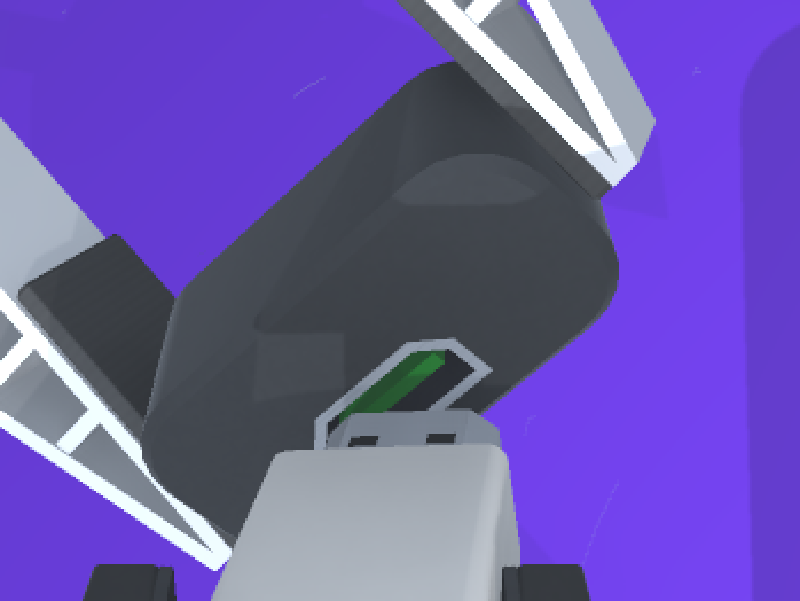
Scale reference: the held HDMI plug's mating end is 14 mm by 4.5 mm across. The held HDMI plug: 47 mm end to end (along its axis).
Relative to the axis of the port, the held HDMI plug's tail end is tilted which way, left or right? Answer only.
left
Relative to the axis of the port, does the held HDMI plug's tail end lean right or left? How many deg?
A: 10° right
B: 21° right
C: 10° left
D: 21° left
C
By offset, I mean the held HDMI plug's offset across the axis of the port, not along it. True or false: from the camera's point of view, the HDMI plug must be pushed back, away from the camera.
False
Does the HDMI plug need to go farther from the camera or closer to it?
Closer to the camera, by 2.1 mm.
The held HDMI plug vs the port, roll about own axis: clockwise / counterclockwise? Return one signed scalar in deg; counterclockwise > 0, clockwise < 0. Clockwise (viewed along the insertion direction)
-37
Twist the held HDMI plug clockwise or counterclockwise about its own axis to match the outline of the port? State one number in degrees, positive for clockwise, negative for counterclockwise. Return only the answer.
-37
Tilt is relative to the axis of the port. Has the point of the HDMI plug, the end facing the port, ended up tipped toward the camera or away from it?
Away from it
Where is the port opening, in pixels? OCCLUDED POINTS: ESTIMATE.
[391, 404]
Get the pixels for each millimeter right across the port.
12.3
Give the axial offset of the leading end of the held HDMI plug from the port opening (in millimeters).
1.2
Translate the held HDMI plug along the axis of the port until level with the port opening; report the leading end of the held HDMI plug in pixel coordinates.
[413, 423]
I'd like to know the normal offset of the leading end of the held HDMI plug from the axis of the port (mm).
2.7
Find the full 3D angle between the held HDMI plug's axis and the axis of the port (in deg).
15
